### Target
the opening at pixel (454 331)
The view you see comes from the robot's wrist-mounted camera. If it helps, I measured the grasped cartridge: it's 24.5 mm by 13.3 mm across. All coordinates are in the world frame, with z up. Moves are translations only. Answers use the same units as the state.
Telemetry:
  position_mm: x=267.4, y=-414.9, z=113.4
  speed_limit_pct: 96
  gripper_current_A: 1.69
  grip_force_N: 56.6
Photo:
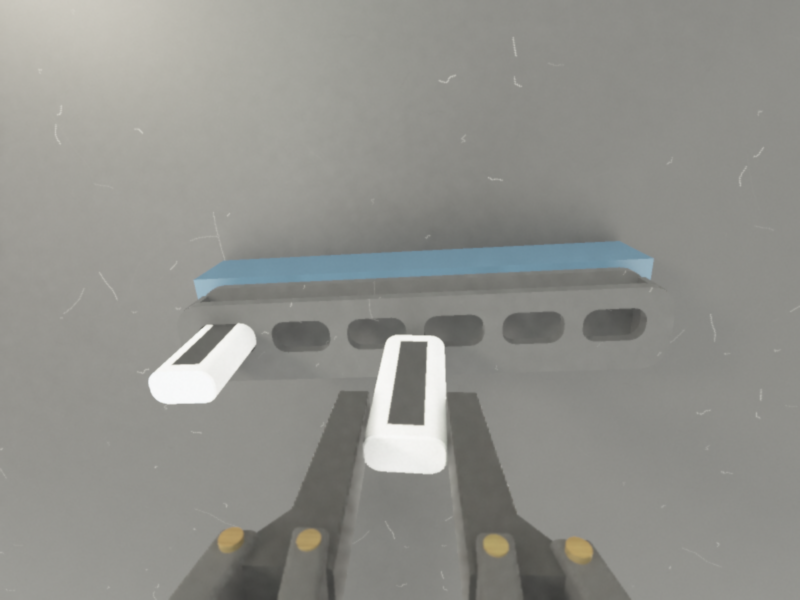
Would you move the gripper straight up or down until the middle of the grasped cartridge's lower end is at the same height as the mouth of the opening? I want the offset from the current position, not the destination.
x=0.0, y=0.0, z=-7.6
